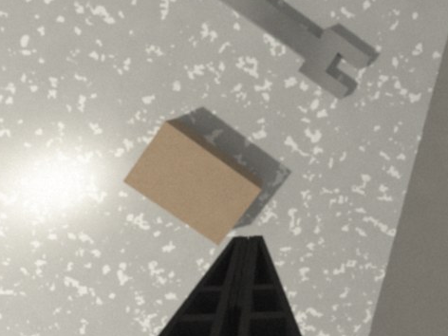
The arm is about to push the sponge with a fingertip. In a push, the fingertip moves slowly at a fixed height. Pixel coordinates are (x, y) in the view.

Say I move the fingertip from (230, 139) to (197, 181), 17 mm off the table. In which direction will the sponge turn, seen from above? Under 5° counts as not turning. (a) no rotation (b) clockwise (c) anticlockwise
a
